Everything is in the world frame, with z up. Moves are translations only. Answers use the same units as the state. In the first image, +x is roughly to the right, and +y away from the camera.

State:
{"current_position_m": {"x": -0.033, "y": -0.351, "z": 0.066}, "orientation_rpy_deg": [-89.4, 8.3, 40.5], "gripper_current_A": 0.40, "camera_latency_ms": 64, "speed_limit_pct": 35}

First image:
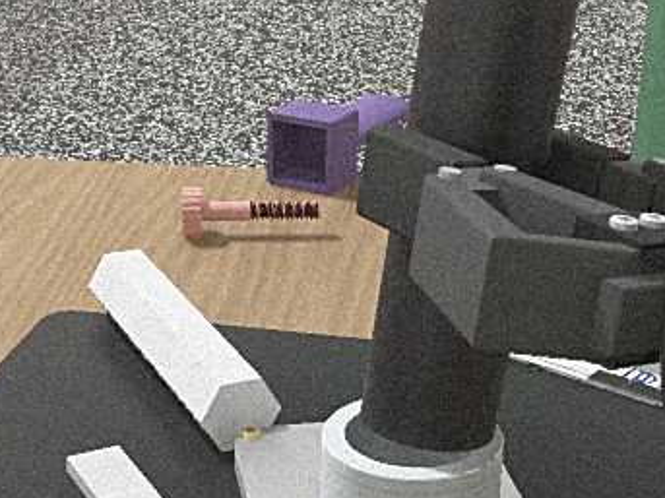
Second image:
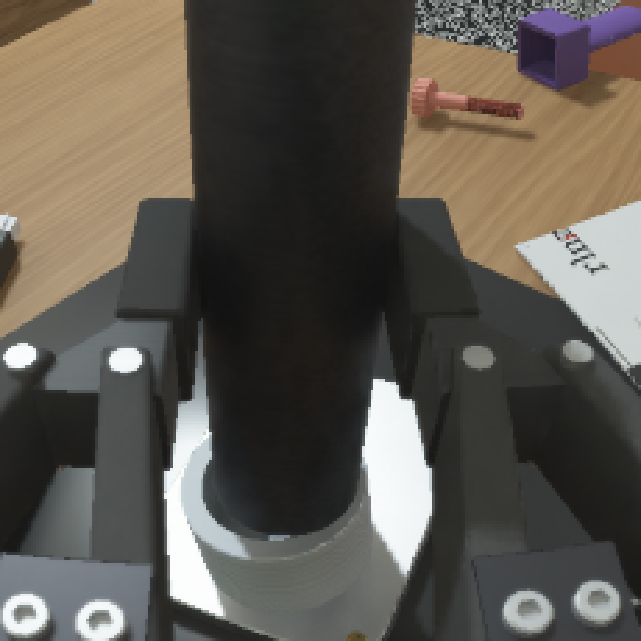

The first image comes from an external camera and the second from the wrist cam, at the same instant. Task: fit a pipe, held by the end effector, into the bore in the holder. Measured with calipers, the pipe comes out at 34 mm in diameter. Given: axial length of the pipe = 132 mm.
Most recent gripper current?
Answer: 0.40 A
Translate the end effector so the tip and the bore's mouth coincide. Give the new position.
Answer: {"x": -0.036, "y": -0.352, "z": 0.063}
